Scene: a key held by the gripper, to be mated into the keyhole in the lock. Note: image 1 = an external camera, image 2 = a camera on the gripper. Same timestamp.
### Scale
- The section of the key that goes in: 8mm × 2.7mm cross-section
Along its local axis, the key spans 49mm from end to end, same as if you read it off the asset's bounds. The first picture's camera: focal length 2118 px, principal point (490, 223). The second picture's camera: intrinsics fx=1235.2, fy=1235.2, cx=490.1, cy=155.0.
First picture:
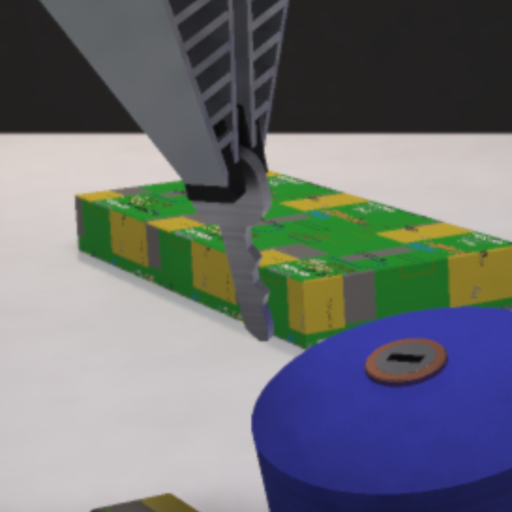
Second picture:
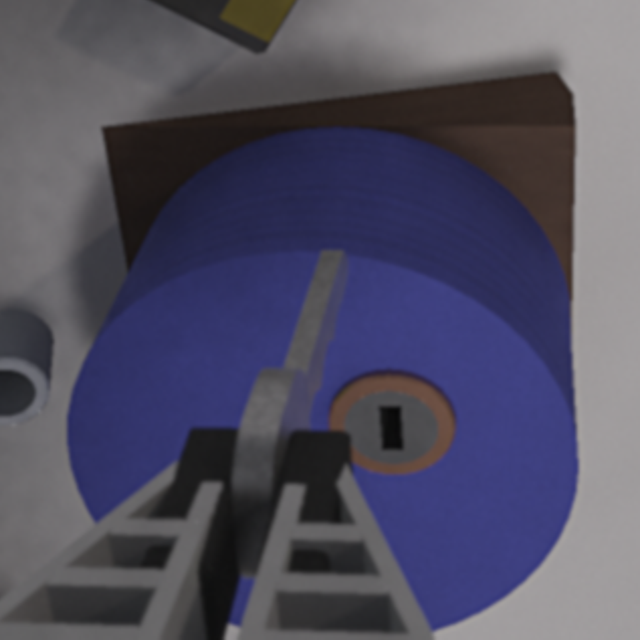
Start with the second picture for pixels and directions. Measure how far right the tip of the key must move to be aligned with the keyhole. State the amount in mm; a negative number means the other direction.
11
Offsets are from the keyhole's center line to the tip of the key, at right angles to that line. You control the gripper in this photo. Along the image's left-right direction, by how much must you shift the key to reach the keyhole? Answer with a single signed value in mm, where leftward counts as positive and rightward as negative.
-11 mm
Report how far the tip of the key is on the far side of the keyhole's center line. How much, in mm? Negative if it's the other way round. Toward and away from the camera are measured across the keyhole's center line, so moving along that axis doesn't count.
-31
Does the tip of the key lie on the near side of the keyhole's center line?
yes
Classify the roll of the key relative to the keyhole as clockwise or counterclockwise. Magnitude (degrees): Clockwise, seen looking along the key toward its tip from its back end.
2° clockwise
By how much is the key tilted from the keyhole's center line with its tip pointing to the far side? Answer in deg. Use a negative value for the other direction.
1
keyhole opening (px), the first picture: (405, 358)
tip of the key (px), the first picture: (265, 338)
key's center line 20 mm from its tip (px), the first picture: (247, 262)
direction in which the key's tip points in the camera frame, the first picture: [0.17, 0.88, 0.45]
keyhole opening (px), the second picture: (391, 427)
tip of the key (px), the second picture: (337, 264)
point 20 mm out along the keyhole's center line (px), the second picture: (377, 527)
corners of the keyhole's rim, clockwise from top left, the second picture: (378, 405), (401, 405), (404, 450), (381, 450)
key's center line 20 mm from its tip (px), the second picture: (310, 355)
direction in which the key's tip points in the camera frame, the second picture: [0.05, -0.46, 0.89]
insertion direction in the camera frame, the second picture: [0.02, -0.47, 0.88]
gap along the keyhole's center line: 6 mm
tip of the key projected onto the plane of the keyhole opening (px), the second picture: (343, 241)
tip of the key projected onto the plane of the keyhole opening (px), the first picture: (270, 358)
